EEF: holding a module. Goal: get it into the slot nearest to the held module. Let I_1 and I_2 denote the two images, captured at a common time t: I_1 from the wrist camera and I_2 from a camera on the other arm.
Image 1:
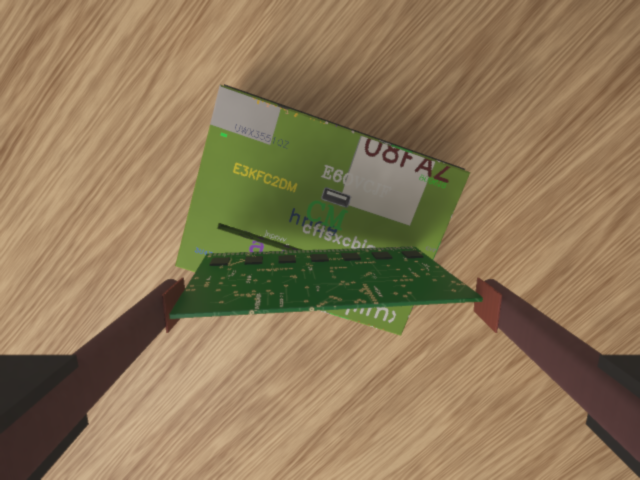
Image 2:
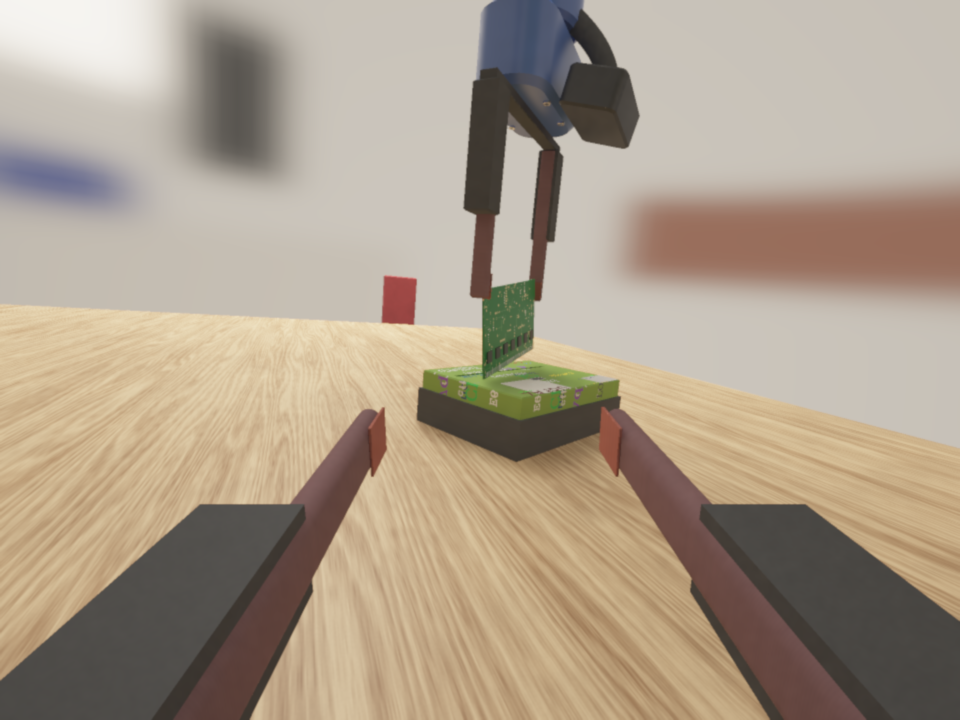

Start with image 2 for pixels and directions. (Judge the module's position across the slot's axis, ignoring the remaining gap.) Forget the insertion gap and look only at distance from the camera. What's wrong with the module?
Too close to the camera.
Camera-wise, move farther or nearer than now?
Farther
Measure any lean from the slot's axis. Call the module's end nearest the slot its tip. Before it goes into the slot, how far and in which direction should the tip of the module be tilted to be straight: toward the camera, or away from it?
6° toward the camera
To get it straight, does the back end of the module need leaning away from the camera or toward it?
Away from the camera
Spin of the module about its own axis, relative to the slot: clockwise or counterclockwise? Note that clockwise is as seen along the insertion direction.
counterclockwise
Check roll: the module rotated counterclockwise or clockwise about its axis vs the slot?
counterclockwise
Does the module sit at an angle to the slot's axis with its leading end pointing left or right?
right
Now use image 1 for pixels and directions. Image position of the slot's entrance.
(315, 256)
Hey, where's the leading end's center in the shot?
(314, 251)
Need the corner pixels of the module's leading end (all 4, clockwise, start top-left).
(212, 253), (409, 246), (409, 249), (212, 256)
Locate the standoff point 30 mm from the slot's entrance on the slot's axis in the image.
(315, 277)
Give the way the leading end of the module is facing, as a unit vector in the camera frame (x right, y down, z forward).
[-0.12, -0.27, 0.96]
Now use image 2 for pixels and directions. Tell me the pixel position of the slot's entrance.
(504, 370)
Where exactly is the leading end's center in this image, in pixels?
(511, 362)
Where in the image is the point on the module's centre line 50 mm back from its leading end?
(511, 295)
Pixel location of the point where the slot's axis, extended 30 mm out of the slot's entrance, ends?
(507, 331)
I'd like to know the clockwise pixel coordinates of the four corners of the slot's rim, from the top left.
(455, 375), (540, 366), (543, 366), (458, 376)
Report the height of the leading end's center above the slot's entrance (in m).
0.0072 m
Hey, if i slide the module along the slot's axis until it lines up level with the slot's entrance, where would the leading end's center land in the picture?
(510, 371)
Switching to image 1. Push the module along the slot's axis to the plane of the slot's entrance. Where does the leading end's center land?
(314, 247)
